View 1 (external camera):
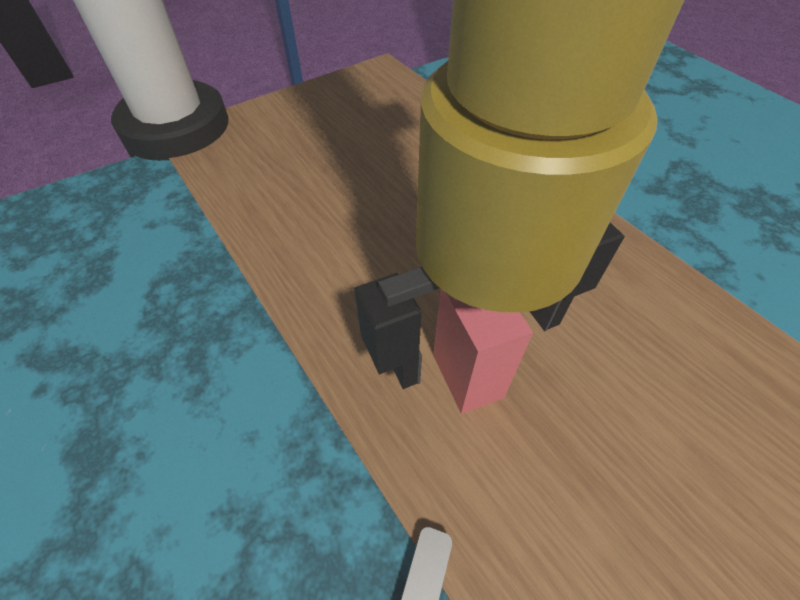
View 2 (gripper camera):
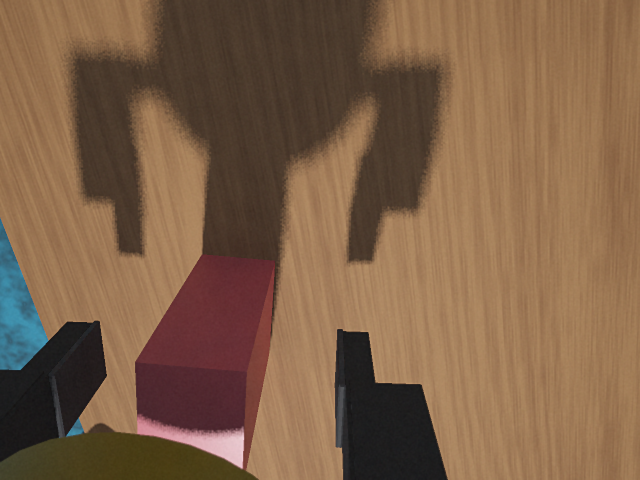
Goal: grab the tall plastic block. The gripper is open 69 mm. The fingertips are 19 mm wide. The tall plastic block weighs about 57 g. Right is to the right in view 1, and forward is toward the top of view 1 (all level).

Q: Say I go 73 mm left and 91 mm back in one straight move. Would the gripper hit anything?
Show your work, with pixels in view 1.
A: Path of the gripper's tip: (474, 341) to (305, 550)
Height above the table: 34 mm to 34 mm
After 25 mm, a finger hits the tall plastic block at (508, 305).
Answer: Yes
